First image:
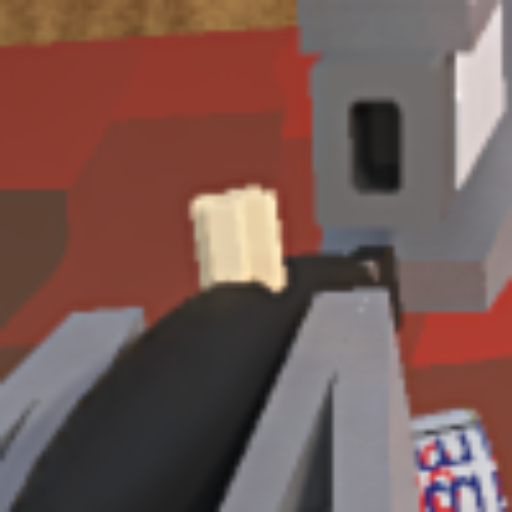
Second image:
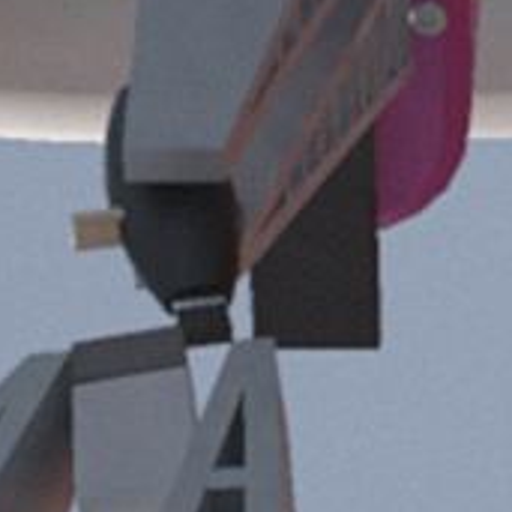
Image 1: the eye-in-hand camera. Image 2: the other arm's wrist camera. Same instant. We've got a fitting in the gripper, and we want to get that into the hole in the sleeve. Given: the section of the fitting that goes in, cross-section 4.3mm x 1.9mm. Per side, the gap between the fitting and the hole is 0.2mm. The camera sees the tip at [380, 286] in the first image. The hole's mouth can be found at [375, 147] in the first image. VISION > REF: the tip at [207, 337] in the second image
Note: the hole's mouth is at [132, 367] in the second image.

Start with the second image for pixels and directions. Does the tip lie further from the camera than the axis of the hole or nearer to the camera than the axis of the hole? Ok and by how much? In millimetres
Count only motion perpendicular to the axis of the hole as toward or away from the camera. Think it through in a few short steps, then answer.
The second image: tip at [207, 337], hole at [132, 367]
The first image: tip at [380, 286], hole at [375, 147]
Let g be the gap along the axis, d the offset away from the second image's camera, and s the offset to the right in the second image
s ≈ 6.0 mm
In the second image it looks 1.8 mm out along the axis: 0.48 g - 0.88 d + 0.03 s = 1.8
In the first image it looks 4.0 mm across the axis (right is positive): 0.8 d + 0.59 s = 4.0
Solving: g = 4.4 mm, d = 0.6 mm
=> 0.6 mm further
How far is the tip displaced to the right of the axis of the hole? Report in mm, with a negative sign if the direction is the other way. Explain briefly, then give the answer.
Tip at [207, 337], hole at [132, 367]
Gap along the axis ≈ 4.4 mm
Pushed straight in, it lands at [211, 362]
Its miss has a component of 78.6 px to the right
Scale that way ≈ 13.01 px/mm
Offset = 78.6 / 13.01 = 6.0 mm
=> 6.0
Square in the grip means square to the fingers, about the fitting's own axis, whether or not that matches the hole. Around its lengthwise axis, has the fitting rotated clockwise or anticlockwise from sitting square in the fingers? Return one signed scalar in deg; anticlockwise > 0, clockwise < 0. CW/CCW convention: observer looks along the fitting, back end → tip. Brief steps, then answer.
Across its tip, its midline runs from [179, 340] to [233, 334]
Square in the fingers, that would run from [179, 340] to [233, 334]
So it's rolled about 0°
=> 0
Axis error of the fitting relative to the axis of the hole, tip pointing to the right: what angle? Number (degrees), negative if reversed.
3
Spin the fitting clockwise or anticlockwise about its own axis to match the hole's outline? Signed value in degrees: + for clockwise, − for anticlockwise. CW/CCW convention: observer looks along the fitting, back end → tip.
5
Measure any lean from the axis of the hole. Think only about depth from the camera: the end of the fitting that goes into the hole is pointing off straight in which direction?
Away from the camera
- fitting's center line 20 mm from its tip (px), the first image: [245, 399]
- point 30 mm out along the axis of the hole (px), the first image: [252, 329]
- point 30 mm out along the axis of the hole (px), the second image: [117, 213]
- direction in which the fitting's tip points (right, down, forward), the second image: [0.35, 0.53, -0.78]
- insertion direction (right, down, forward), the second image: [0.31, 0.43, -0.85]
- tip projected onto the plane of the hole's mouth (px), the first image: [395, 260]
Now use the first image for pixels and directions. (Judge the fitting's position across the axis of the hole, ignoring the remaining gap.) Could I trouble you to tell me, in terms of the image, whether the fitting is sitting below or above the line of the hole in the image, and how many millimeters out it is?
Below, 6.0 mm
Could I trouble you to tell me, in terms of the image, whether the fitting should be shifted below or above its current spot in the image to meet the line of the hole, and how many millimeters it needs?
Above, 6.0 mm
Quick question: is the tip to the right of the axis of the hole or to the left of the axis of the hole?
right
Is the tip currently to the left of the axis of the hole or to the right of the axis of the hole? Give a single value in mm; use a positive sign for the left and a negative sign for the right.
-0.6
